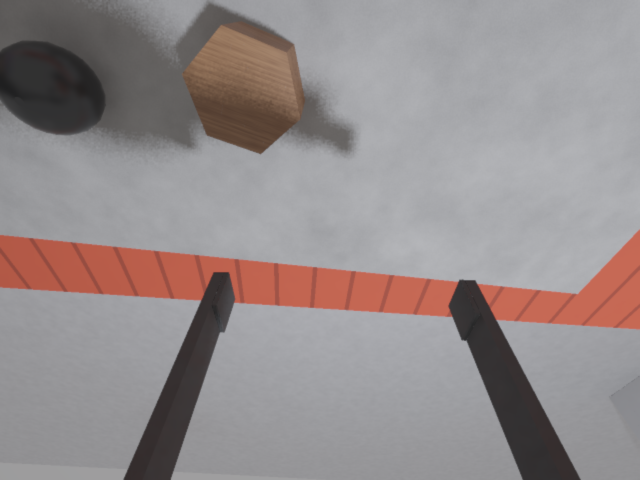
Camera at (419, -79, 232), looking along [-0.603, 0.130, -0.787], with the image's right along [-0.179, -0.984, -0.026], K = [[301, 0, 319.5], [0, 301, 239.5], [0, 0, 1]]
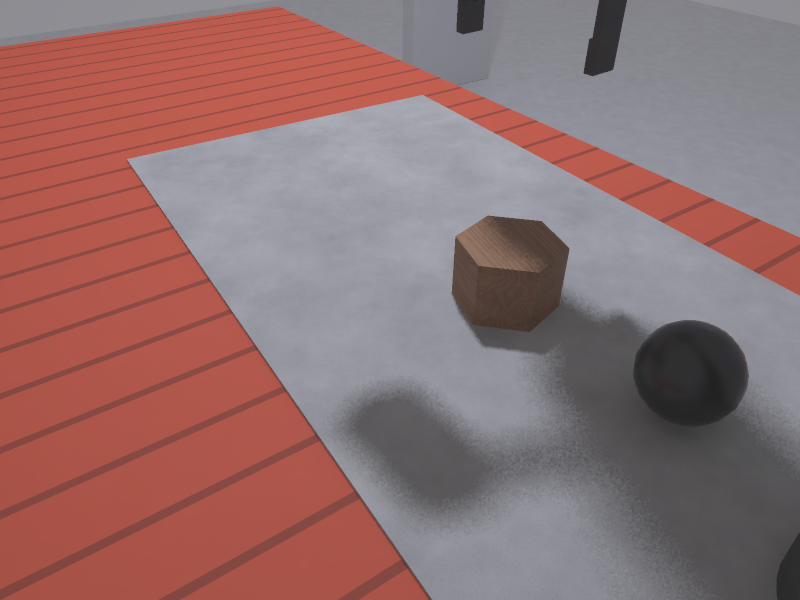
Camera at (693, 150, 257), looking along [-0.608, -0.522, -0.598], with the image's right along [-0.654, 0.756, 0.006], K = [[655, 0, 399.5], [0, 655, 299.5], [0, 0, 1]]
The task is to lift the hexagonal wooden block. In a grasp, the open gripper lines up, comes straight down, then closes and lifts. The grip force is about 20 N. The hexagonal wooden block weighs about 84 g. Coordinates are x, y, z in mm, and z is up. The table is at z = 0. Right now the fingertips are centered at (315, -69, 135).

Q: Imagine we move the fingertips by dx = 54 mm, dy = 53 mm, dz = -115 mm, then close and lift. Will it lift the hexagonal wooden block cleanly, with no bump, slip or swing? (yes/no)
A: yes

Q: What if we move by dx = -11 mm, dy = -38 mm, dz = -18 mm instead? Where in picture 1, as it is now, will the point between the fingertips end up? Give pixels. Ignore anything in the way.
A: (416, 269)

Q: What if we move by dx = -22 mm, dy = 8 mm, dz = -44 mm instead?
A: (331, 261)

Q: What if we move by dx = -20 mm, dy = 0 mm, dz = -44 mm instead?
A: (344, 258)

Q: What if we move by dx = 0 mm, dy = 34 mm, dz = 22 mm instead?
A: (264, 336)

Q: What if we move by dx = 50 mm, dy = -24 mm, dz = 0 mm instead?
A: (391, 187)

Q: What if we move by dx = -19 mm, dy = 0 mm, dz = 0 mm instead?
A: (347, 314)

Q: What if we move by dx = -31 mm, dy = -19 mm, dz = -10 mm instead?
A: (383, 309)
